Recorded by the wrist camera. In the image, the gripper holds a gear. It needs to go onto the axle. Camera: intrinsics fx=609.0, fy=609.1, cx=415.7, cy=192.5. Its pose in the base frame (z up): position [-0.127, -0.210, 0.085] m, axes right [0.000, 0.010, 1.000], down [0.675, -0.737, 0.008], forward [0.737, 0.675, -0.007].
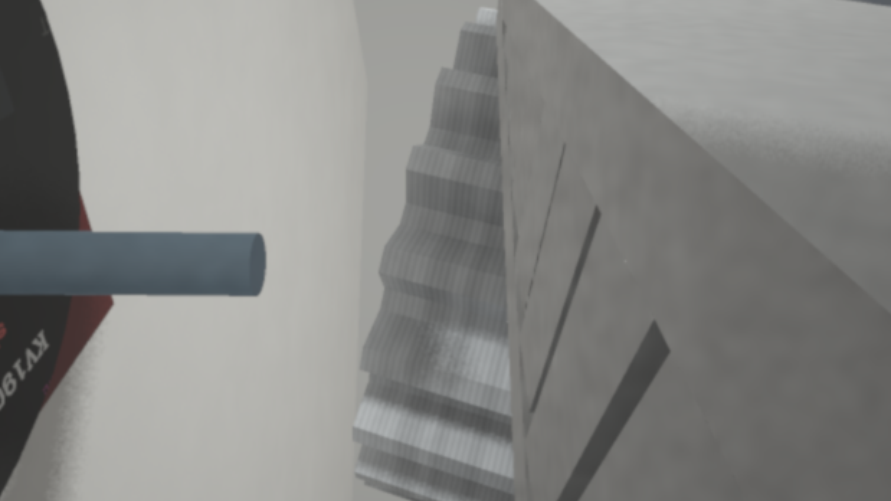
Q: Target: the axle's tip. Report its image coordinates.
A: (258,264)
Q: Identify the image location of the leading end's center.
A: (438,242)
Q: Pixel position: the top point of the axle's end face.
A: (259,232)
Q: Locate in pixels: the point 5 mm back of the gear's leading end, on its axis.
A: (488,255)
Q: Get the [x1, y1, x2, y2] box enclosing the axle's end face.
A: [249, 232, 266, 296]
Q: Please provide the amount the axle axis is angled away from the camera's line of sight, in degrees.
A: 75
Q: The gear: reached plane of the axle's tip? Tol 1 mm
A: no
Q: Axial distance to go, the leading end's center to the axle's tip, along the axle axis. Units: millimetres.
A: 17.2 mm
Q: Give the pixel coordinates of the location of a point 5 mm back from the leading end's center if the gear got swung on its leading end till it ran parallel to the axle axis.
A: (490,243)
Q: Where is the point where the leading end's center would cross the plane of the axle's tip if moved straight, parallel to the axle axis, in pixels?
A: (259,241)
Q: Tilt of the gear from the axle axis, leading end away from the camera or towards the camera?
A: away
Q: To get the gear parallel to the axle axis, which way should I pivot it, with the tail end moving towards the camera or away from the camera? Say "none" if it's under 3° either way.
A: away
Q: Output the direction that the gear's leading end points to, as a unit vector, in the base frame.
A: [-0.01, 0.29, -0.96]
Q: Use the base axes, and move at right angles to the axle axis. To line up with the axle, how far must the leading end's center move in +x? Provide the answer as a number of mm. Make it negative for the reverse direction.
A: 1.2
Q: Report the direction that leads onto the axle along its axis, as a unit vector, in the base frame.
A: [0.00, 0.00, -1.00]
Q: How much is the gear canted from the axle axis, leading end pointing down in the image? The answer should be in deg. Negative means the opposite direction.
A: -14
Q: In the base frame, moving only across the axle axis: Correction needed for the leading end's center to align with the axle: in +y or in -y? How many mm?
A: 1.8 mm -y
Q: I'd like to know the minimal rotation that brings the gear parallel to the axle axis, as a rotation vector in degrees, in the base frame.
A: [-17, -1, 0]
